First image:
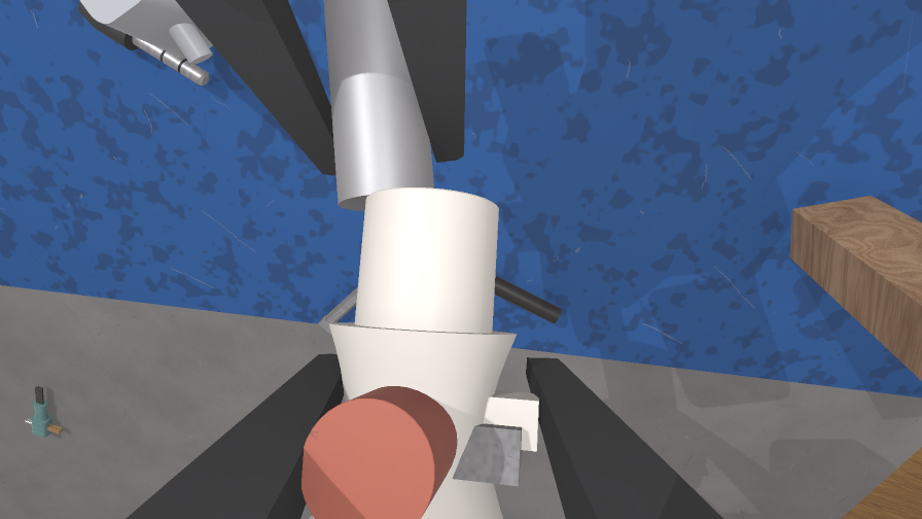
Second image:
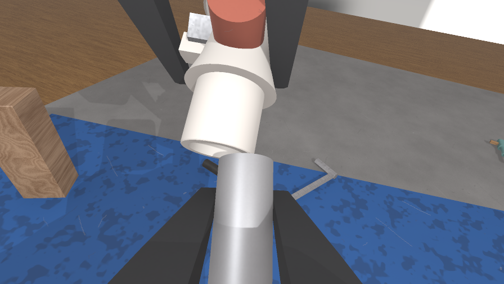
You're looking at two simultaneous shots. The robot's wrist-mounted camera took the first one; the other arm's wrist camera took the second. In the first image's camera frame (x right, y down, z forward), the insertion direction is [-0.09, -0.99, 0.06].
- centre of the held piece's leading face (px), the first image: (433, 205)
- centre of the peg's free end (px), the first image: (387, 202)
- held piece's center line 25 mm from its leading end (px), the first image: (424, 328)
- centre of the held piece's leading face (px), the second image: (217, 151)
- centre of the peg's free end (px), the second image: (246, 161)
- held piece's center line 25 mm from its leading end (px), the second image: (230, 90)
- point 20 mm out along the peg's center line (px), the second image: (248, 114)
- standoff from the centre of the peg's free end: 2.2 mm
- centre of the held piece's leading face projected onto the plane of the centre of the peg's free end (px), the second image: (216, 157)
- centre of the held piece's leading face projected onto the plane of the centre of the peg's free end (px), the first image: (432, 194)
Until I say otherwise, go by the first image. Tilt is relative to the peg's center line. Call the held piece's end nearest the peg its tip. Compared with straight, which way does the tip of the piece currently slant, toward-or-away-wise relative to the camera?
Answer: Away from the camera
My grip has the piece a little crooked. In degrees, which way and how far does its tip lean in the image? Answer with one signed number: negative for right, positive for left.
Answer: -9°
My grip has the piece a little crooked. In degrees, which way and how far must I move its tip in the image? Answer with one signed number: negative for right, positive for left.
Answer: 9°
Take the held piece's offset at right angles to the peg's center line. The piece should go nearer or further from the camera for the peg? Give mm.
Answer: Further, 6.2 mm.
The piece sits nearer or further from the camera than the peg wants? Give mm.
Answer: Nearer, 6.2 mm.
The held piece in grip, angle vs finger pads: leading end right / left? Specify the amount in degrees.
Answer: 2° right
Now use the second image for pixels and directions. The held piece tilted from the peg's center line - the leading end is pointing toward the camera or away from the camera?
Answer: away
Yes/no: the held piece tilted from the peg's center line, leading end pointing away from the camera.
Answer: yes
